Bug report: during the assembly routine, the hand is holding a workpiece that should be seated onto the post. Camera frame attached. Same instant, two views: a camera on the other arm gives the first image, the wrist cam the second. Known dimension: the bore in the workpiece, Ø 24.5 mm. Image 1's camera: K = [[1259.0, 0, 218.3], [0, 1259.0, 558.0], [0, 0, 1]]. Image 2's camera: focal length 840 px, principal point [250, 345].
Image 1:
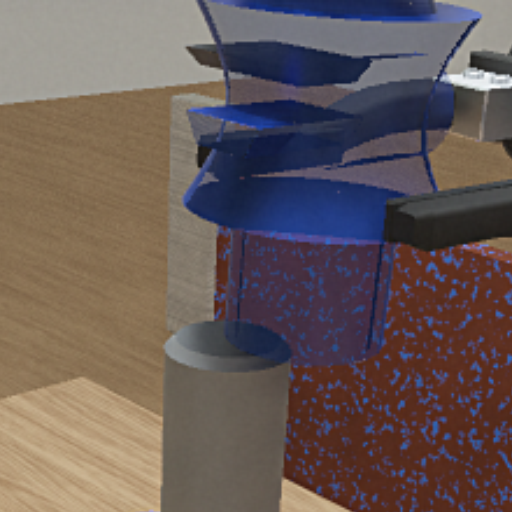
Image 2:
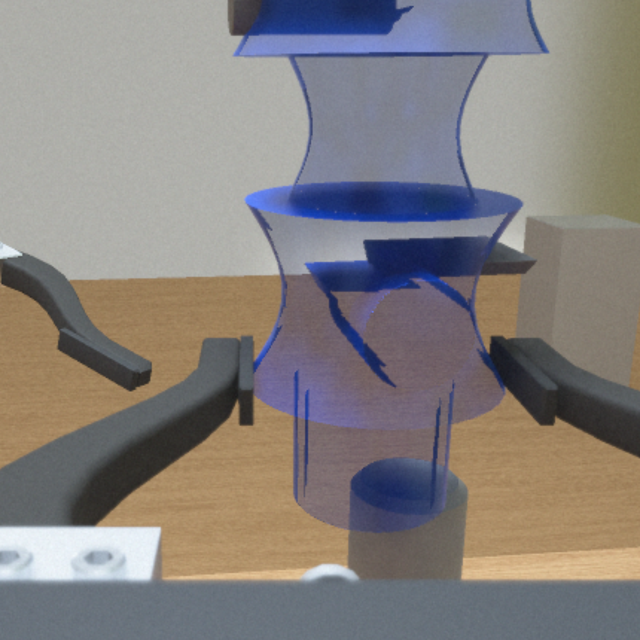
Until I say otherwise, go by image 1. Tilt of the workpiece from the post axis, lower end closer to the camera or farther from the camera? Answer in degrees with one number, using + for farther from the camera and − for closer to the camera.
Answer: -1
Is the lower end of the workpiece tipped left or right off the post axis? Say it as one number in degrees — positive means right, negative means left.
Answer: -1
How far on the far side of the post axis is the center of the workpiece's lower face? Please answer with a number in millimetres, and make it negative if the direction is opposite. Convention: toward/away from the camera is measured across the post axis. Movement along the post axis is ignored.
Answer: -1.4
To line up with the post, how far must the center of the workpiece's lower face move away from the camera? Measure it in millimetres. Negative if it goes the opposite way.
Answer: 1.4
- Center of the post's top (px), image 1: [228, 338]
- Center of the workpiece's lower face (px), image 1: [303, 338]
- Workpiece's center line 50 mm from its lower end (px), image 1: [332, 42]
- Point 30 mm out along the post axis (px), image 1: [236, 170]
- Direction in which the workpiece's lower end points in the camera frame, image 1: [-0.06, 0.87, 0.49]
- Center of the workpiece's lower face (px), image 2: [368, 493]
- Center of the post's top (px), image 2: [409, 477]
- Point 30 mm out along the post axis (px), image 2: [417, 334]
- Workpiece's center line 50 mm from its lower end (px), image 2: [379, 232]
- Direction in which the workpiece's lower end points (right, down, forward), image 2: [0.01, 0.95, 0.31]
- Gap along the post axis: 1.3 mm
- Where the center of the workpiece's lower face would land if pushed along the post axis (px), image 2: [368, 500]
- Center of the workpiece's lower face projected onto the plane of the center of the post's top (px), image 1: [302, 345]
